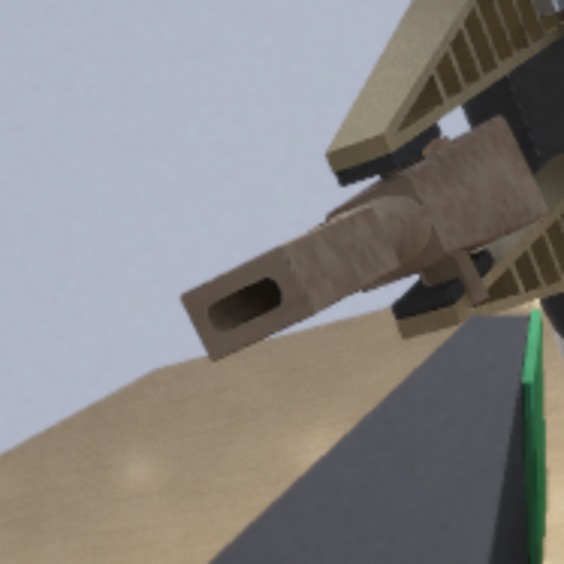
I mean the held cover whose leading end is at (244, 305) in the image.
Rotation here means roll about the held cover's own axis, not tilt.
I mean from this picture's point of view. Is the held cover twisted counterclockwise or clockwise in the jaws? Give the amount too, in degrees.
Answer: counterclockwise, 7.1 deg
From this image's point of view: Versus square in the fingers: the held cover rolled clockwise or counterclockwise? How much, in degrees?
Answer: counterclockwise, 7.1 deg
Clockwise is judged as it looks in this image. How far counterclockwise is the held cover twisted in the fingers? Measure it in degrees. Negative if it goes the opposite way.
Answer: 7.1
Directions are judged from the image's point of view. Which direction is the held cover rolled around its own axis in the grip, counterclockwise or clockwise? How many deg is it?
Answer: counterclockwise, 7.1 deg
